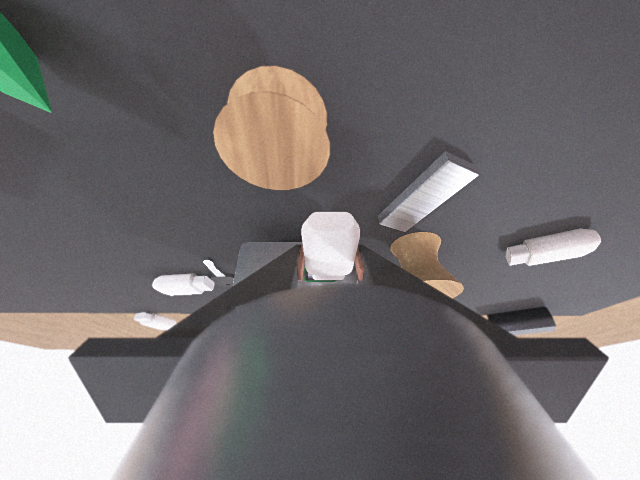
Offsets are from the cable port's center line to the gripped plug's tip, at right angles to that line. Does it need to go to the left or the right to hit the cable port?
left
